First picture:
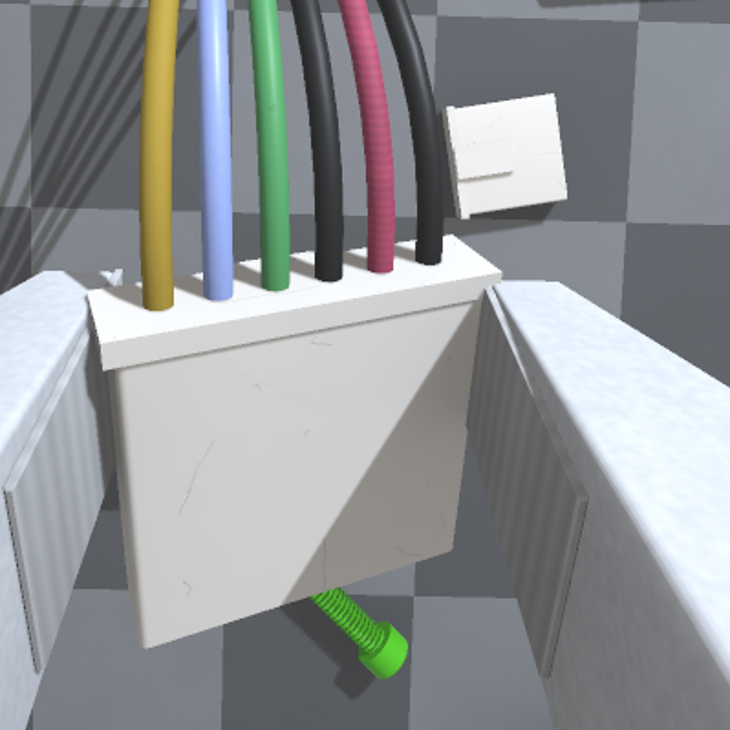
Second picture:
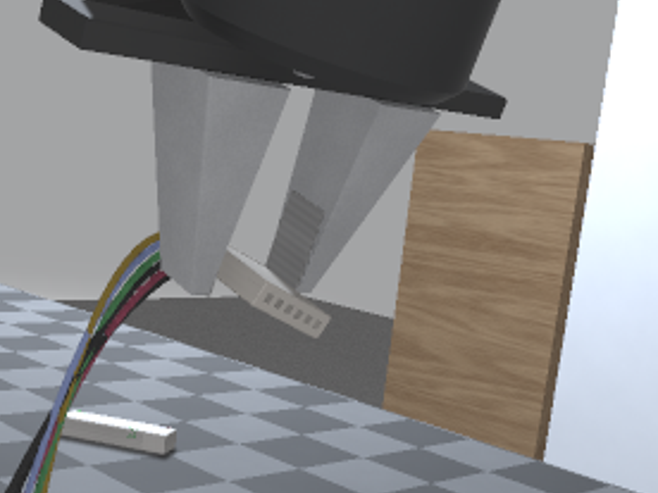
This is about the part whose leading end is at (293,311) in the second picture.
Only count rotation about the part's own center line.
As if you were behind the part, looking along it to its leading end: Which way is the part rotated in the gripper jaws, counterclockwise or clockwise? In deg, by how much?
22 degrees counterclockwise

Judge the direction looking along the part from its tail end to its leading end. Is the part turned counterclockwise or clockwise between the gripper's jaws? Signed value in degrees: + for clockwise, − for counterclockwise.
-22
